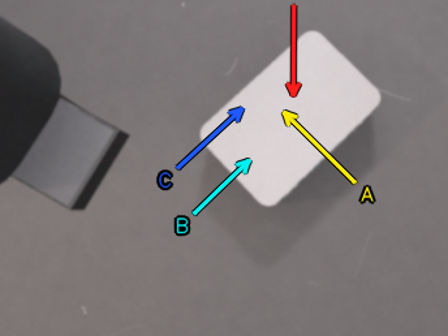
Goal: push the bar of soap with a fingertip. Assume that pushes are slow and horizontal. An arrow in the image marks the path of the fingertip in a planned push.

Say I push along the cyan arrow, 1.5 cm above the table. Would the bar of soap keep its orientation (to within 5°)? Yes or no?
Yes
